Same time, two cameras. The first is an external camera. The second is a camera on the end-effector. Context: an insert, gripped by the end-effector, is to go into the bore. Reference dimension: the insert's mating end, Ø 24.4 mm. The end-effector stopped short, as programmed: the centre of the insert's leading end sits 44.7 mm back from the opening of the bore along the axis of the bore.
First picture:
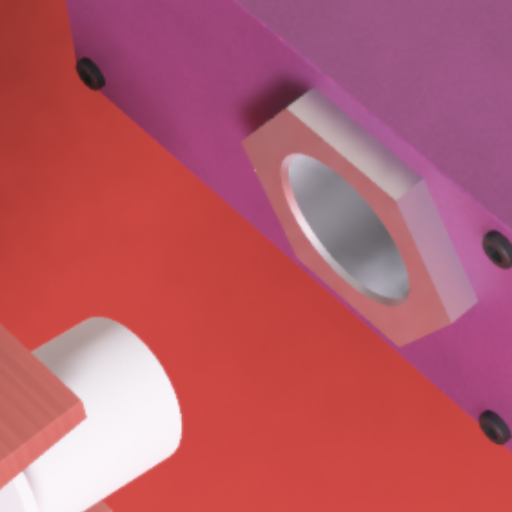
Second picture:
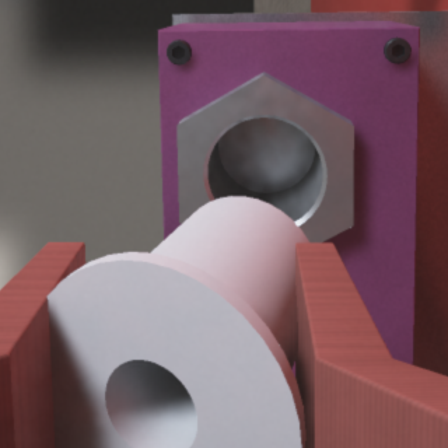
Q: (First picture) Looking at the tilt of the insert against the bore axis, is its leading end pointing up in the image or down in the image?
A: down
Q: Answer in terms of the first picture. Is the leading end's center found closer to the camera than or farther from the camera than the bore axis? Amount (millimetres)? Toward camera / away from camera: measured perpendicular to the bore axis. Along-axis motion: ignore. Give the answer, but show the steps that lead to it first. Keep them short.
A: The first picture: leading end at (126, 388), bore at (344, 230)
The second picture: leading end at (245, 269), bore at (264, 175)
Let g be the gap along the axis, d the offset away from the first picture's camera, and s the offset downward in the first picture
s ≈ -2.0 mm
In the first picture it looks 41.0 mm out along the axis: 0.93 g + 0.37 d = 41.0
In the second picture it looks -2.2 mm across the axis (right is positive): 0.92 d + 0.39 s = -2.2
Solving: g = 44.7 mm, d = -1.5 mm
Answer: closer, 1.5 mm
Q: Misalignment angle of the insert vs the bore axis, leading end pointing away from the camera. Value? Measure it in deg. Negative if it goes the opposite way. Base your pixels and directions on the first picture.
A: 14
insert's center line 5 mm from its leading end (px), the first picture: (102, 403)
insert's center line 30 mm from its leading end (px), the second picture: (161, 391)
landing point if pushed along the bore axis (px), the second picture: (255, 179)
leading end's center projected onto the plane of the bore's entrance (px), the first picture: (339, 218)
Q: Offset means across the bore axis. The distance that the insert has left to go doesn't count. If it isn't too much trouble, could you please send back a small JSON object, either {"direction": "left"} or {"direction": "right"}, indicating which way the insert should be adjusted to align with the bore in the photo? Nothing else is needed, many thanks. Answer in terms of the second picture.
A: {"direction": "right"}
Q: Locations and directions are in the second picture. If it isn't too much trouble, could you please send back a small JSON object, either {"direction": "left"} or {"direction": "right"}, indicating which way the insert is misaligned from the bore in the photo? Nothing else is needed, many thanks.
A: {"direction": "left"}
